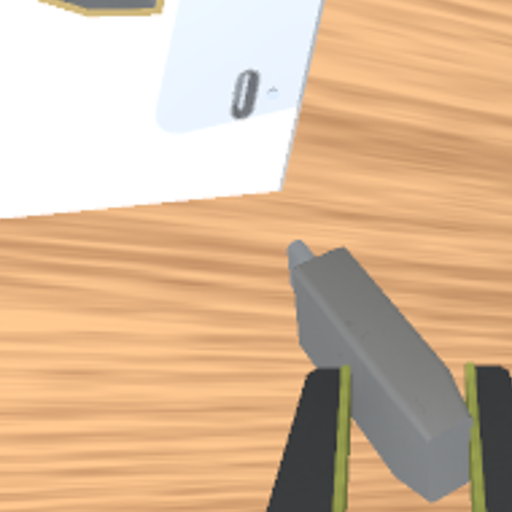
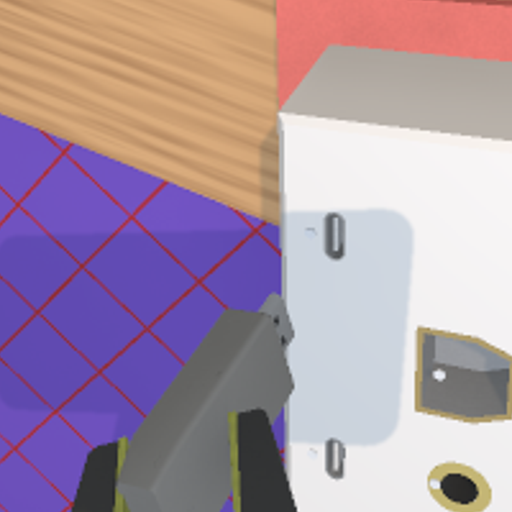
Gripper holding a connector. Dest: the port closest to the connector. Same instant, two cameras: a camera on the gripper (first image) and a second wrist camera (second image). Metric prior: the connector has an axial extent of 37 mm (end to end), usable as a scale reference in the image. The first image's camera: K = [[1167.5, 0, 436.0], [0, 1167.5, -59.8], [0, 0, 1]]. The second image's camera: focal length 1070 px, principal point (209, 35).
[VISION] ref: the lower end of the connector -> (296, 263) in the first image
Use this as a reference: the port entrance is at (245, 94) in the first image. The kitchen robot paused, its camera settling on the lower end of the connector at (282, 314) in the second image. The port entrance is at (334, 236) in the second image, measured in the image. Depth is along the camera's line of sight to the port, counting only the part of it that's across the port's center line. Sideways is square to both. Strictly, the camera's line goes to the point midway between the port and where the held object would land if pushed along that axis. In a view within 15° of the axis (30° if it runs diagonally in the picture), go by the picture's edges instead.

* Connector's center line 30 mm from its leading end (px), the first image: (415, 415)
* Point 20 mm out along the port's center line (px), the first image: (283, 182)
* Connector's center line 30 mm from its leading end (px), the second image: (178, 471)
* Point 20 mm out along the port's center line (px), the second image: (301, 301)
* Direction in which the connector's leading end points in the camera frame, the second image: [0.49, -0.46, 0.74]
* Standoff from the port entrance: 30.6 mm
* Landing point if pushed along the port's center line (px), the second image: (337, 212)
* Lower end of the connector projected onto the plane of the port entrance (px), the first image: (237, 120)

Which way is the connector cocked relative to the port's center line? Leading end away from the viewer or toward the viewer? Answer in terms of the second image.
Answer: Toward

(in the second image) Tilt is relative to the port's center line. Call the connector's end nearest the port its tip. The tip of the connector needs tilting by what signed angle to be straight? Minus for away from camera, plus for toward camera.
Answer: -11°

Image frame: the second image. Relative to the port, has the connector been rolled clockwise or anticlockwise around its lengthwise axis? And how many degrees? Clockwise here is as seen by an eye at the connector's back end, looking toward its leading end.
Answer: Anticlockwise, 12 deg

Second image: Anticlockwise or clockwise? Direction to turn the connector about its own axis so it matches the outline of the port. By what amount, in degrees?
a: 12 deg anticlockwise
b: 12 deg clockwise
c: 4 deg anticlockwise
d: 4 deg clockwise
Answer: b

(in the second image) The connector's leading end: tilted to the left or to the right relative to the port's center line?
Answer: Right

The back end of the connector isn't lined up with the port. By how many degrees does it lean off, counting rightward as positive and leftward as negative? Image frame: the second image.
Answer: -4°

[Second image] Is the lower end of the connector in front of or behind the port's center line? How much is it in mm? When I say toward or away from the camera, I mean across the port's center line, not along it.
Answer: In front, 4.6 mm
